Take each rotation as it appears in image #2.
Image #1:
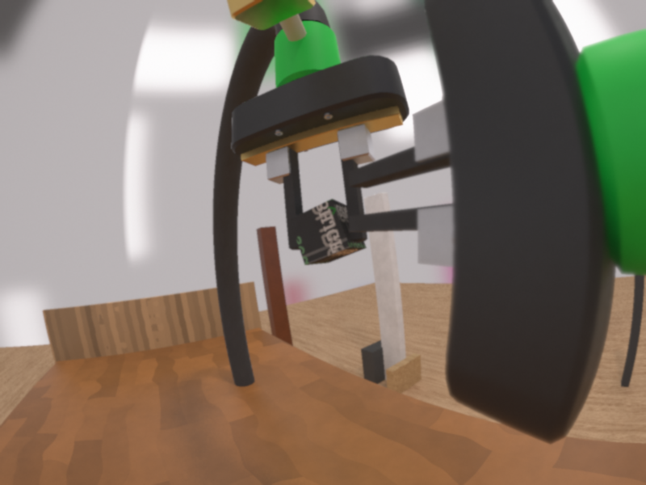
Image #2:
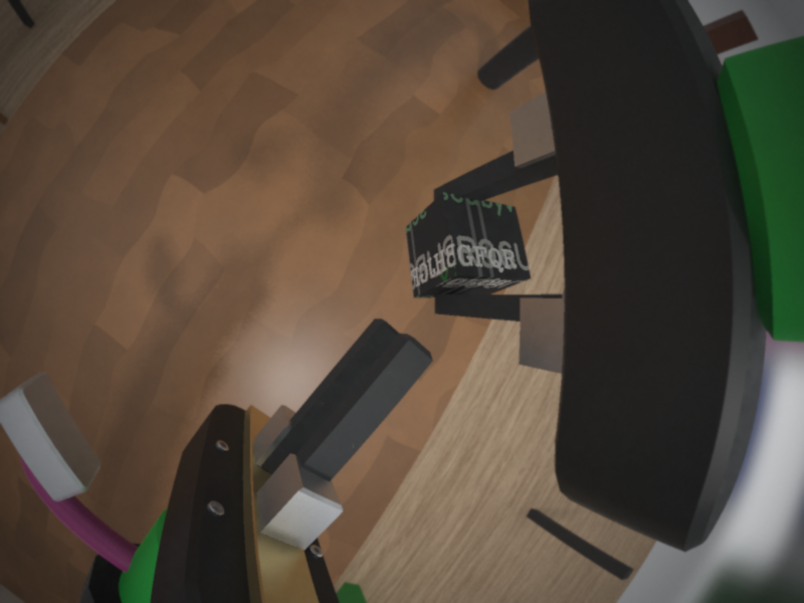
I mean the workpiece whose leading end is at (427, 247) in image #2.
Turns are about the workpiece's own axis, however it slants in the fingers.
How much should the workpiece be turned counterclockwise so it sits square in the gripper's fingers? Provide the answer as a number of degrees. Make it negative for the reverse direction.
-14
